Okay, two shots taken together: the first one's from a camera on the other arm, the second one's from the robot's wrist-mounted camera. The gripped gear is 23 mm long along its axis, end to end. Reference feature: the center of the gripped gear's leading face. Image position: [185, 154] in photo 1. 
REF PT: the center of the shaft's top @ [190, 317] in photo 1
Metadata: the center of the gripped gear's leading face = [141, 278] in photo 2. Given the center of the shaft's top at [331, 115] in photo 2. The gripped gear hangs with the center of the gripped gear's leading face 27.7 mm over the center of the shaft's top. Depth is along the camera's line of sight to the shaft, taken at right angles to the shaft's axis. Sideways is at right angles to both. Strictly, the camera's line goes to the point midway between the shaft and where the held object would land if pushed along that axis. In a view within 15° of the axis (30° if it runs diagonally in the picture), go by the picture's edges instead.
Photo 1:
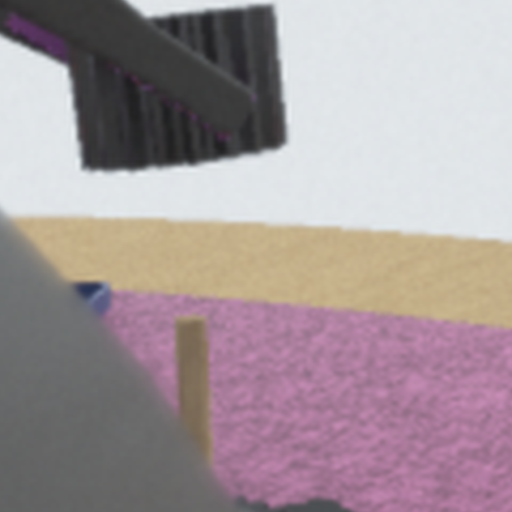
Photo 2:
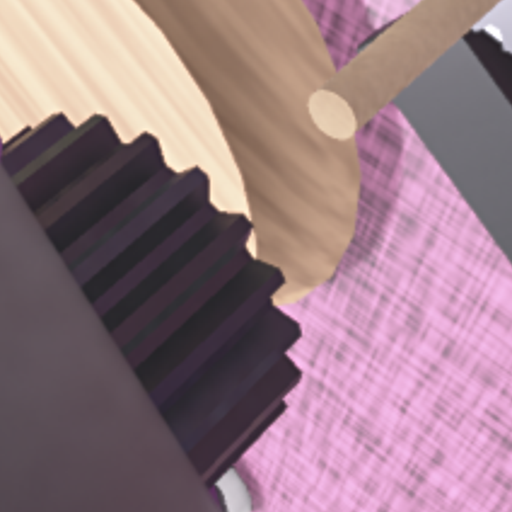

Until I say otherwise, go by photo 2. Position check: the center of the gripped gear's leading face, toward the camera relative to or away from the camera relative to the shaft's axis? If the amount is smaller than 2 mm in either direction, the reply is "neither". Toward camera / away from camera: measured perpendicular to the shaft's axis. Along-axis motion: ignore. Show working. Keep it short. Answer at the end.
Photo 2: leading end at [141, 278], shaft at [331, 115]
Photo 1: leading end at [185, 154], shaft at [190, 317]
Let g be the gap along the axis, d the offset away from photo 2's camera, and s the offset downward in photo 2
s ≈ -0.3 mm
In photo 2 it looks 21.6 mm out along the axis: 0.78 g + 0.63 d = 21.6
In photo 1 it looks 0.3 mm across the axis (right is positive): 0.85 d - 0.53 s = 0.3
Solving: g = 27.6 mm, d = 0.2 mm
Final answer: neither

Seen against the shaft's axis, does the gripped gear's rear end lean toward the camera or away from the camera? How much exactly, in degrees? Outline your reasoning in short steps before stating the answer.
If it were straight, the gripped gear would be seen about 61° from end-on
It's seen about 56° from end-on
Its rear end leans 61 - 56 = 5° toward the camera, so its leading end points away from the camera
Final answer: 5 degrees toward
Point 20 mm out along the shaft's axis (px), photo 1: [185, 200]
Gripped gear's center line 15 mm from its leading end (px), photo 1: [174, 64]
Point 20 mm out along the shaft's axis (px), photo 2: [199, 231]
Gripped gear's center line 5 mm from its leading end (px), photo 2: [105, 310]
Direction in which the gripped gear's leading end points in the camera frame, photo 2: [0.67, -0.54, 0.51]
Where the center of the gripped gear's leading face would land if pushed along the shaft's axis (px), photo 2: [328, 113]
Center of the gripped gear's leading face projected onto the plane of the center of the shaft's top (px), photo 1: [192, 318]

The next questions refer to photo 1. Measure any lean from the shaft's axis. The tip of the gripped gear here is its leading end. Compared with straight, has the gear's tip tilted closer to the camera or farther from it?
Farther from the camera.

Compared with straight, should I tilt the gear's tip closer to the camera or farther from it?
Closer to the camera.
